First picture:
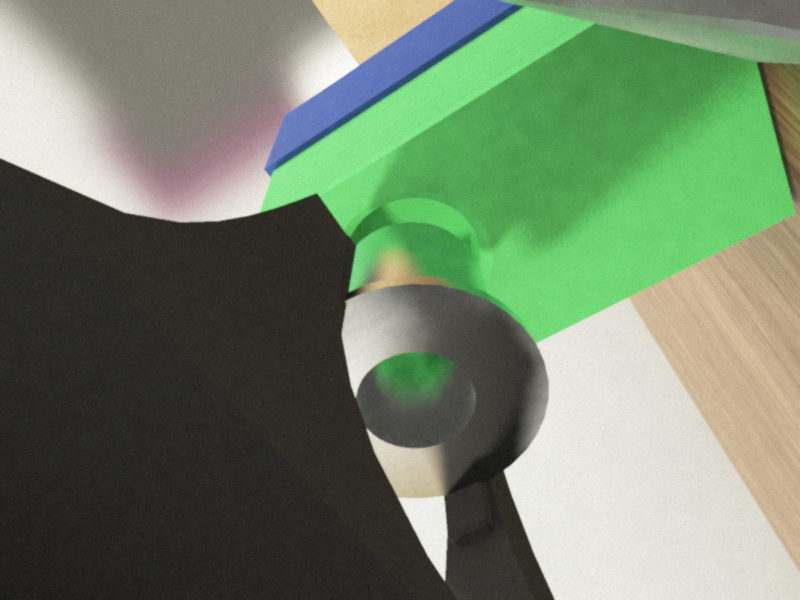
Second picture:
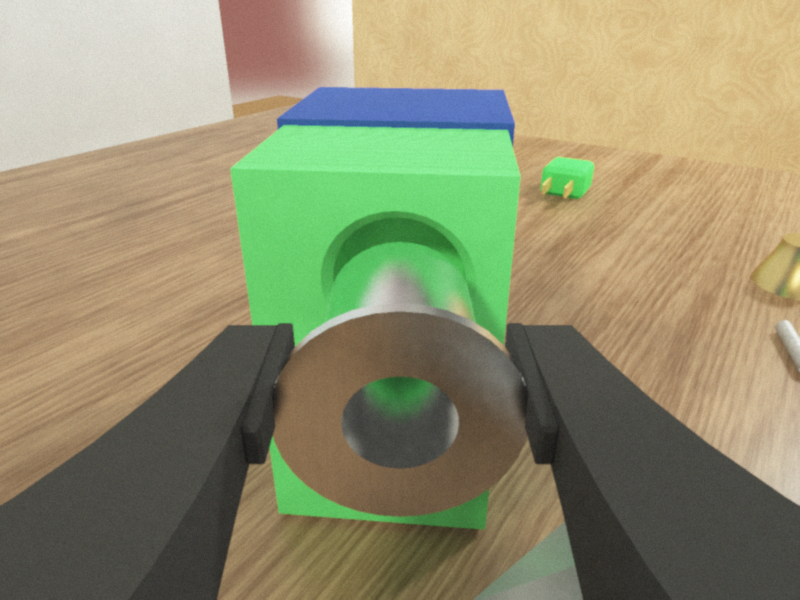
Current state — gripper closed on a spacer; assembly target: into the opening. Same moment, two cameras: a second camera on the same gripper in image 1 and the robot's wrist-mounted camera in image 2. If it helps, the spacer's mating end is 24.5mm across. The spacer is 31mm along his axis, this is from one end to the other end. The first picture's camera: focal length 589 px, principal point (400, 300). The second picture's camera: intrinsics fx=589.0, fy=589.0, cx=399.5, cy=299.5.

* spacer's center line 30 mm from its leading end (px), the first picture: (415, 397)
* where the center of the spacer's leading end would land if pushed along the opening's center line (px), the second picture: (404, 282)

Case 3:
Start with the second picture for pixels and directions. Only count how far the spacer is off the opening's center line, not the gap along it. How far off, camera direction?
0.8 mm too close to the camera.

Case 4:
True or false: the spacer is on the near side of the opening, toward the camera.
True
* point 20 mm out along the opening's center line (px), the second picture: (385, 342)
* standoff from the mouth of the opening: 9.5 mm
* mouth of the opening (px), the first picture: (413, 266)
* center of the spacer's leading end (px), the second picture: (400, 307)

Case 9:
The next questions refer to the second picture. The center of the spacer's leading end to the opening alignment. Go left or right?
left

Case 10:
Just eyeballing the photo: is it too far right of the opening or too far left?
It's too far right.
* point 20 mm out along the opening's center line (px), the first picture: (424, 328)
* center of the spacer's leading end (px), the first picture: (411, 289)
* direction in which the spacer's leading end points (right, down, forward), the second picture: [0.00, -0.47, 0.88]
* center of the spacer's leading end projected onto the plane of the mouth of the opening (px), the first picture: (407, 262)

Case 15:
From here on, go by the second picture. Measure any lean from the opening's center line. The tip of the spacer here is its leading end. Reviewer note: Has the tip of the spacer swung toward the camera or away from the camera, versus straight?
The tip has swung 2° away from the camera.

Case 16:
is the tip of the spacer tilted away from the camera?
yes

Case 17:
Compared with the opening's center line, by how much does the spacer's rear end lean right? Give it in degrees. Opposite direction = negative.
+5

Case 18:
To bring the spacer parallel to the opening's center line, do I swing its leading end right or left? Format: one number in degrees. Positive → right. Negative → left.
+5
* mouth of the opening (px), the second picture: (397, 285)
